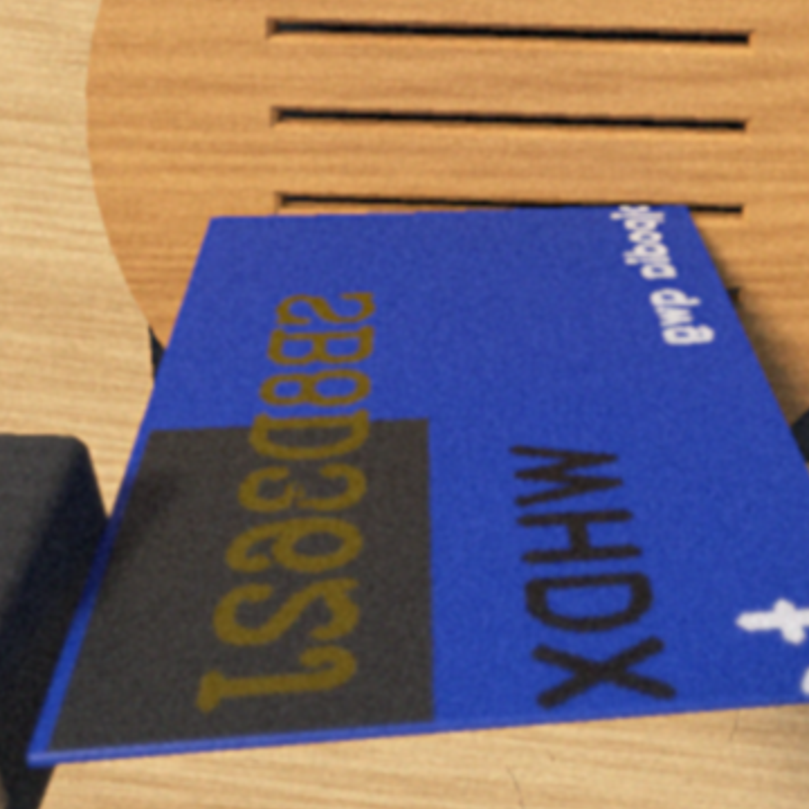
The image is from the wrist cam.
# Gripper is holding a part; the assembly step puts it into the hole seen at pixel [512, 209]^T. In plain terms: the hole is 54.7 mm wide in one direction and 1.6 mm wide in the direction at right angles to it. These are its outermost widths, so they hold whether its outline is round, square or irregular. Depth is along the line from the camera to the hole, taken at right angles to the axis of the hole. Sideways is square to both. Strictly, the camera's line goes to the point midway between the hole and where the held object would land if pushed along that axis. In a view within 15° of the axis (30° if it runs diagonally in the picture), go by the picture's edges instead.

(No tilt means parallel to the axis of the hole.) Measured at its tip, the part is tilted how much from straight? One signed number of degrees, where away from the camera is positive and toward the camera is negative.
-2°
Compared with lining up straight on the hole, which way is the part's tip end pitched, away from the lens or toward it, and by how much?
Toward the lens, 2°
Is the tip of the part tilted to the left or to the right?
The tip is tilted to the left.
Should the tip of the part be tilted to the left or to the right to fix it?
The tip should be tilted to the right.
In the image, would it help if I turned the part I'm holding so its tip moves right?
Yes
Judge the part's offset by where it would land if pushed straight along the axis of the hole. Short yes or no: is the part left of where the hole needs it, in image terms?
Yes
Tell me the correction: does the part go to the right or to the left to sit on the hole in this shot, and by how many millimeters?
To the right, 6.0 millimeters
